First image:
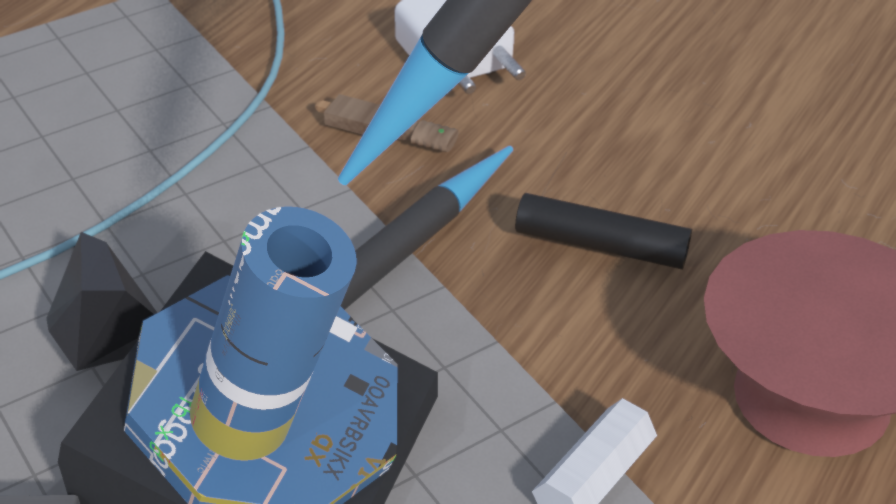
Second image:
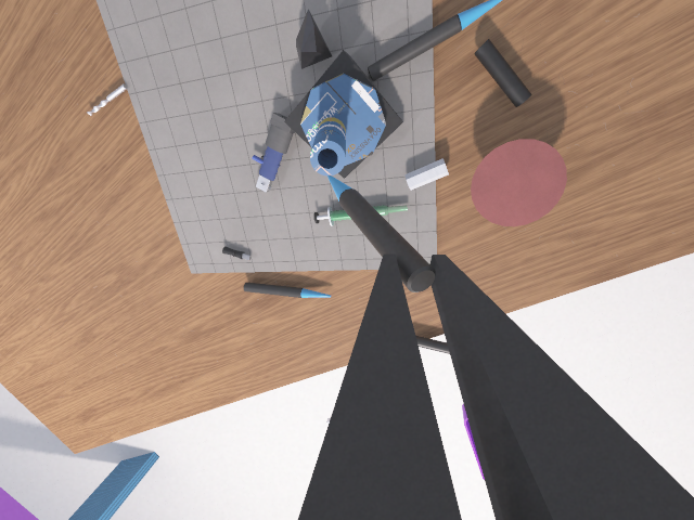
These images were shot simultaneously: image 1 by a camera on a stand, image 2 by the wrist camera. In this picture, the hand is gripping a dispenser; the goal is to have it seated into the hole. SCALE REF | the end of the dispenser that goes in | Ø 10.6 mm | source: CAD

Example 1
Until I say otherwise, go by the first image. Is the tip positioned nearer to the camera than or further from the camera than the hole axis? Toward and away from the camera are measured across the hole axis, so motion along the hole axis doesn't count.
nearer

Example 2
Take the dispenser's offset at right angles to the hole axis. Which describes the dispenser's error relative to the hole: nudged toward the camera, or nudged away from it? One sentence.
It's nudged toward the camera.

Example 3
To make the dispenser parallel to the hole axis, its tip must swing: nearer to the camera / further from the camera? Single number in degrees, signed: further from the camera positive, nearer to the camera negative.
13

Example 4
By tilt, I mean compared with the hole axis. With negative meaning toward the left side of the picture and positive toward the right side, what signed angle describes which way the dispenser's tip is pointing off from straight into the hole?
-16°

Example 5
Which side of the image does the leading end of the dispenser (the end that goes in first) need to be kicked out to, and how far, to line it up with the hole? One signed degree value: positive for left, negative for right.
-16°

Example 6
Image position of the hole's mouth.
(299, 251)

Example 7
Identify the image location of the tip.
(342, 181)

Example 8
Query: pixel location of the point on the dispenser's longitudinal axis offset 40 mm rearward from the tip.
(468, 24)

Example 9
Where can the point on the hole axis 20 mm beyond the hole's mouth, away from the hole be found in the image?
(323, 184)

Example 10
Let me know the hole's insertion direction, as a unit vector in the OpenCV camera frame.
[-0.31, 0.63, 0.72]

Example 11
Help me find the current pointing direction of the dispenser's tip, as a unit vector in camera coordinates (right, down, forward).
[-0.58, 0.65, 0.49]

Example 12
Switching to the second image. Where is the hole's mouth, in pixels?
(327, 158)

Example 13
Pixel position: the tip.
(329, 176)

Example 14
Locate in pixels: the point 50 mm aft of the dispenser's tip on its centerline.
(361, 212)

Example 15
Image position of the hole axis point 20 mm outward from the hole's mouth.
(326, 170)

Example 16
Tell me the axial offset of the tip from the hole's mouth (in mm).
23.6 mm

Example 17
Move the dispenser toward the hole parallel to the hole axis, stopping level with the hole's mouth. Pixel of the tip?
(331, 162)

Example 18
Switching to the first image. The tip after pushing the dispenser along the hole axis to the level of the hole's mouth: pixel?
(313, 259)
